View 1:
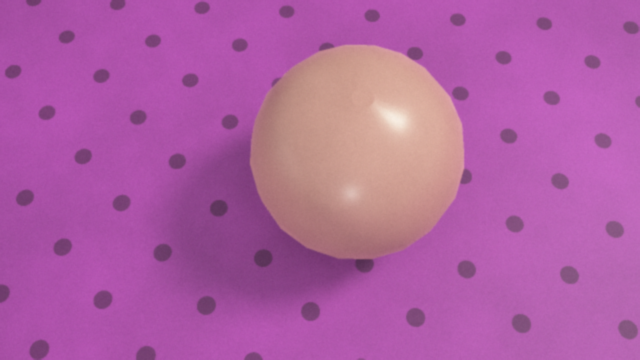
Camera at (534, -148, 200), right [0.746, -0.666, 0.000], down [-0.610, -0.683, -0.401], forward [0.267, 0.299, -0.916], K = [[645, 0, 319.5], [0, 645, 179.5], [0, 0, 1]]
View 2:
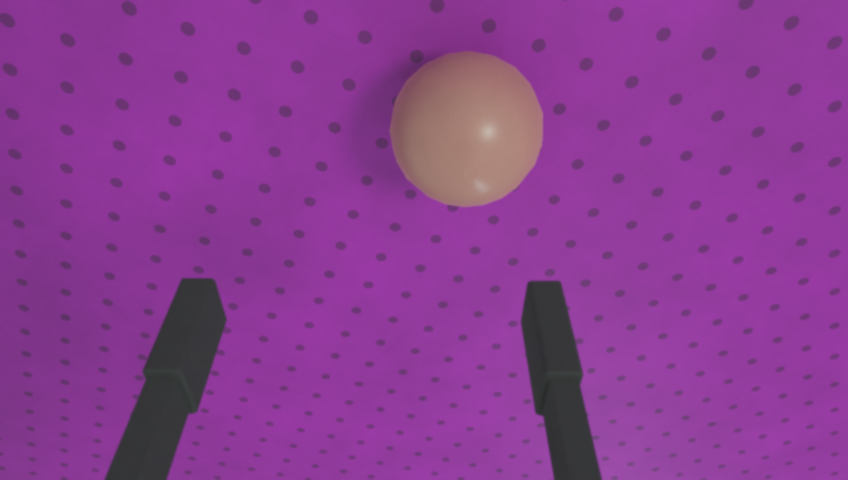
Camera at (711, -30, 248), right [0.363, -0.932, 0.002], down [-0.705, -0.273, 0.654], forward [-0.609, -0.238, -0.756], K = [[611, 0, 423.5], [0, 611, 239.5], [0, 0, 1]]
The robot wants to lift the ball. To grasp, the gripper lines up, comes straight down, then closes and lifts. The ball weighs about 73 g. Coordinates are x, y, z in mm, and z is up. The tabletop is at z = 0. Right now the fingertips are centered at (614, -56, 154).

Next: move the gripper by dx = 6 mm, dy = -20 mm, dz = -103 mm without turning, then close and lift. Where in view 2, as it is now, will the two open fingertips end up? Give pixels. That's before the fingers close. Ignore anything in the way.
(354, 88) and (544, 90)

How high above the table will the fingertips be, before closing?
51 mm

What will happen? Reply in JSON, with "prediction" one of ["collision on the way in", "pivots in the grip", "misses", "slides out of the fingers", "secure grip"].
{"prediction": "slides out of the fingers"}

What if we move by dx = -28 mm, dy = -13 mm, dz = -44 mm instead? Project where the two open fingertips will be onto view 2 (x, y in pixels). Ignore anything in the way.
(286, 265) and (503, 266)

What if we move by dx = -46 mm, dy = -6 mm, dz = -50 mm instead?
(254, 283) and (456, 285)

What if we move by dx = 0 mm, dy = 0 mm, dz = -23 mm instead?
(244, 232) and (511, 234)

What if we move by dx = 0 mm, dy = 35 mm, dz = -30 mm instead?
(105, 174) and (379, 177)
